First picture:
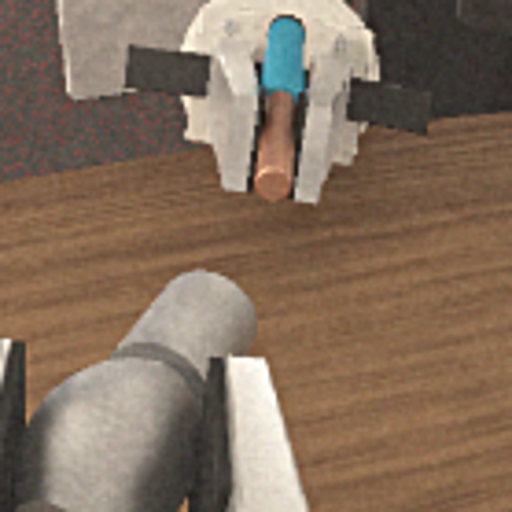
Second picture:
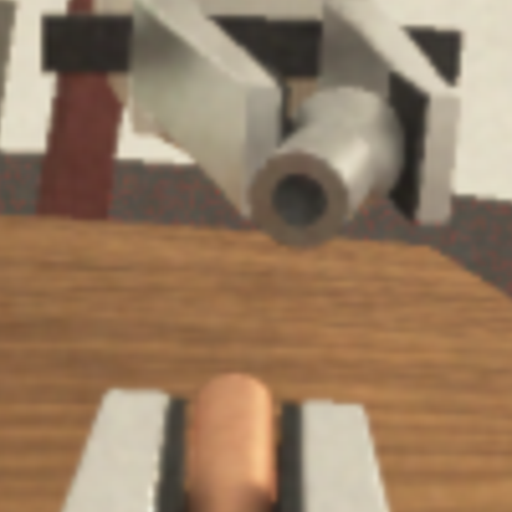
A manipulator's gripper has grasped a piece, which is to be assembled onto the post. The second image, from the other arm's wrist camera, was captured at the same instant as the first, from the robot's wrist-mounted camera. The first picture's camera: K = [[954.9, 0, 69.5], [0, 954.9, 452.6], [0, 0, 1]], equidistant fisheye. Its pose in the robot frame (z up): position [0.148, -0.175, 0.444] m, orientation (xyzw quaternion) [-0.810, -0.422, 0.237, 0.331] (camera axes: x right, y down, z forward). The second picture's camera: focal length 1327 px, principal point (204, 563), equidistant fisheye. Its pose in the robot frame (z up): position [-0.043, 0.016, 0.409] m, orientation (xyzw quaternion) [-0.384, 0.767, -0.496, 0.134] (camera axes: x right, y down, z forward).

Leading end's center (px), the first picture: (208, 316)
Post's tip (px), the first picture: (273, 185)
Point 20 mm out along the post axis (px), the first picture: (267, 235)
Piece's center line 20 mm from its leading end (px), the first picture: (150, 399)
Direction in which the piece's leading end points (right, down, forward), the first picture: [0.44, -0.58, 0.69]
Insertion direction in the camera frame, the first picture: [0.22, -0.64, 0.73]
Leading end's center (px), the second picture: (299, 200)
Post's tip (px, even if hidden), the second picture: (234, 407)
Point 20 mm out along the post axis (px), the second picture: (238, 330)
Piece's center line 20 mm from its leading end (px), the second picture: (328, 166)
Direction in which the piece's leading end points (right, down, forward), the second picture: [-0.27, 0.49, -0.83]
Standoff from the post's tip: 55.4 mm
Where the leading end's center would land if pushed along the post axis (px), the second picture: (312, 361)
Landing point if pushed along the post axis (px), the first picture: (239, 154)
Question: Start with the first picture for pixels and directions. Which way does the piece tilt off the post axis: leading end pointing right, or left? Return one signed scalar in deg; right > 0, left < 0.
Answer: 13
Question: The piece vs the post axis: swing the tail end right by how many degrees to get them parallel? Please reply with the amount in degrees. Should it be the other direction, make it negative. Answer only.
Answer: 13
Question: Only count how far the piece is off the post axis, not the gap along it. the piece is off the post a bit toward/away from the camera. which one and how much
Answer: toward, 5.0 mm
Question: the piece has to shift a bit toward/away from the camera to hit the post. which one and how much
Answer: away, 5.0 mm
